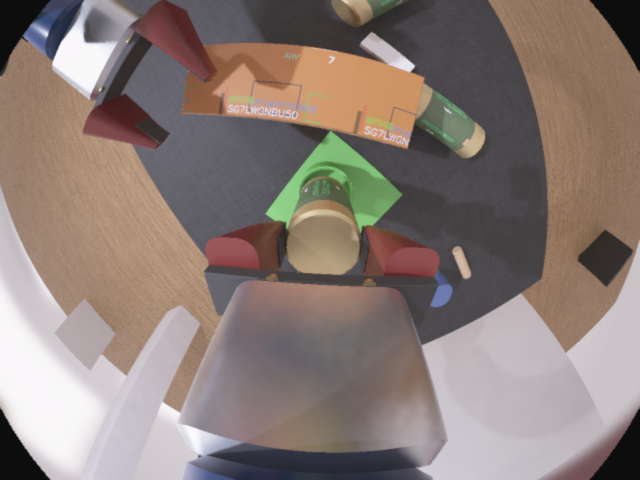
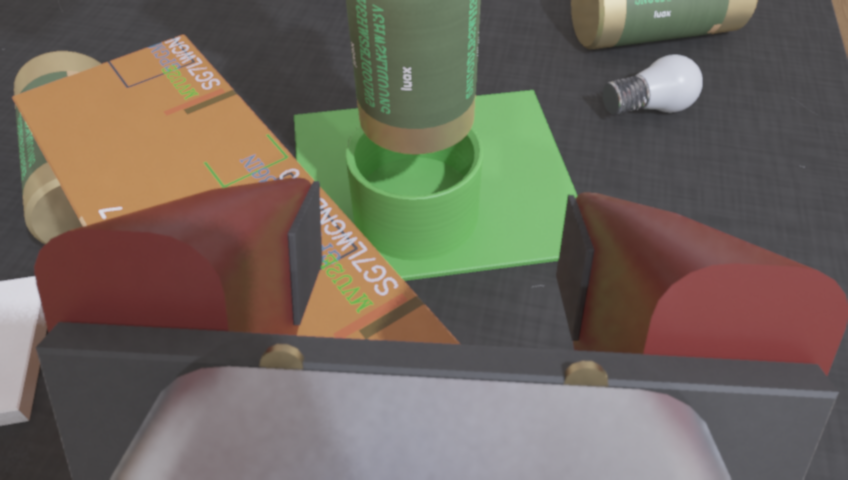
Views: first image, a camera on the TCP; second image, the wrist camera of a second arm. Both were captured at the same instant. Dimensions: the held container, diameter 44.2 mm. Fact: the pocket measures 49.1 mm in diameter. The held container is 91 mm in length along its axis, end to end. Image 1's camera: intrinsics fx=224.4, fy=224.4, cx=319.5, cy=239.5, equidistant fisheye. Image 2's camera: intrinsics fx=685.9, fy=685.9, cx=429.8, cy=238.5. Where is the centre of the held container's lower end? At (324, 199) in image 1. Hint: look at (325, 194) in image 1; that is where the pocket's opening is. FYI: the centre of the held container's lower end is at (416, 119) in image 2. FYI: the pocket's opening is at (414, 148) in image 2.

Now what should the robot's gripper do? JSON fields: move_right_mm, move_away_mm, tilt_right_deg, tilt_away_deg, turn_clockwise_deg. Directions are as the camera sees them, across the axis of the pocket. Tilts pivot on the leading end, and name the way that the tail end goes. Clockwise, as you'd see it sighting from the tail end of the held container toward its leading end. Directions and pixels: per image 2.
{"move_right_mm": -1.3, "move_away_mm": 0.5, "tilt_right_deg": 0, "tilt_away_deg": 0, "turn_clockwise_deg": 0}
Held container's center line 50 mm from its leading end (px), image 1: (323, 219)
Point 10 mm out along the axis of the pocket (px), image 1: (325, 196)
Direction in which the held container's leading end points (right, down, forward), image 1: [0.02, -0.46, 0.89]
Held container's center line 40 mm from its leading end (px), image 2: (414, 27)
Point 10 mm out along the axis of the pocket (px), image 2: (413, 129)
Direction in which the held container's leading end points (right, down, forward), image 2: [0.01, 0.65, 0.76]
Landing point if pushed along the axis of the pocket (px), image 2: (417, 149)
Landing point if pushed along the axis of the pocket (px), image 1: (324, 194)
